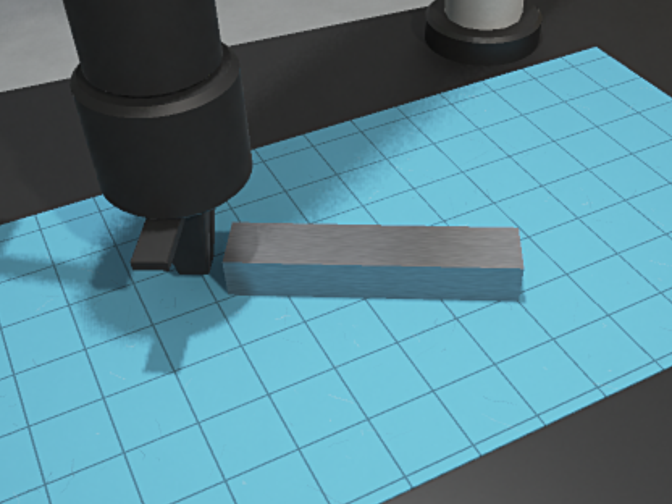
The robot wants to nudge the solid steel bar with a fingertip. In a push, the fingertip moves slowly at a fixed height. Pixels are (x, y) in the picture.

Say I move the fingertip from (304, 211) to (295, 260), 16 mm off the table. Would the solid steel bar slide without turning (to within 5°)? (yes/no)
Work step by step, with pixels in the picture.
In the picture, it goes mostly down.
The center of mass is at (373, 261). Projected to the push's height, it's at (373, 255).
The push's line passes left of the center of mass.
Pushing down, left of the center of mass, turns it counterclockwise.
Answer: no
